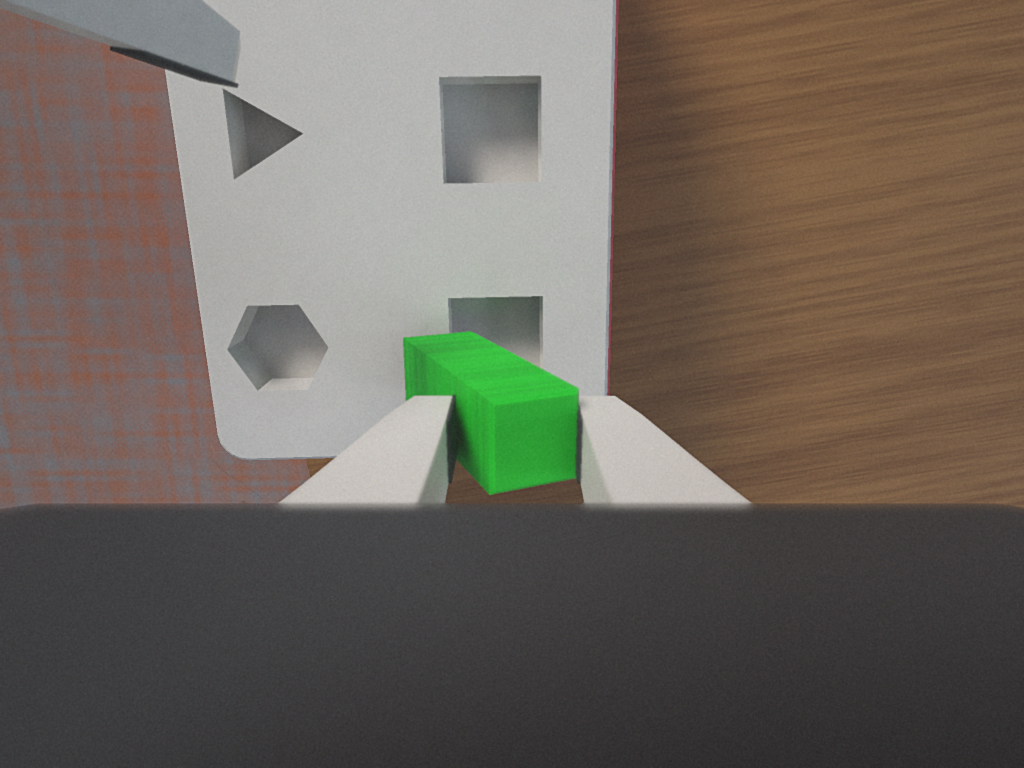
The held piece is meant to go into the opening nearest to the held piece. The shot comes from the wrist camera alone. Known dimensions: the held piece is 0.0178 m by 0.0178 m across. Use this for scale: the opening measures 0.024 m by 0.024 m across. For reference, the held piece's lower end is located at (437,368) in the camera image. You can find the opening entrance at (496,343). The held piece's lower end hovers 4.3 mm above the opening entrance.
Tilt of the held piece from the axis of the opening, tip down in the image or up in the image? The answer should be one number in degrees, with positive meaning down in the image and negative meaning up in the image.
0
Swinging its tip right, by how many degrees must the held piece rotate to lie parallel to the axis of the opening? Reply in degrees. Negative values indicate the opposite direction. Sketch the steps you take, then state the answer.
Tip at (437,368)
50 mm back along its center line: (520,430)
If it were straight, that would be at (417,436)
The difference has a component of 102.6 px right
At about 5.39 px/mm, that's 102.6 / 5.39 = 19.0 mm
Its rear end leans asin(19.0 / 50) = 22° that way, so its tip points left
So: 22
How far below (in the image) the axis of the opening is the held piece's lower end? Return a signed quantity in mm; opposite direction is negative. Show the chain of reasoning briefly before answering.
Tip at (437,368), opening at (496,343)
Gap along the axis ≈ 4.3 mm
Pushed straight in, it lands at (439,364)
Its miss has a component of 20.2 px down in the image
Scale that way ≈ 3.76 px/mm
Offset = 20.2 / 3.76 = 5.4 mm
So: 5.4
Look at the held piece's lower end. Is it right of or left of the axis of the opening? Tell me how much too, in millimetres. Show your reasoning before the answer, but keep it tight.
Tip at (437,368), opening at (496,343)
Gap along the axis ≈ 4.3 mm
Pushed straight in, it lands at (439,364)
Its miss has a component of 57.7 px left
Scale that way ≈ 3.87 px/mm
Offset = 57.7 / 3.87 = 14.9 mm
So: left, 14.9 mm
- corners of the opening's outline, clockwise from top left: (447,298), (542,296), (543,387), (451,389)
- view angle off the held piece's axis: 23 degrees
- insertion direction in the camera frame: [-0.03, -0.27, 0.96]
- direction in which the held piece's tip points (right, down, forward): [-0.41, -0.26, 0.88]
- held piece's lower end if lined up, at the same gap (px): (496,347)
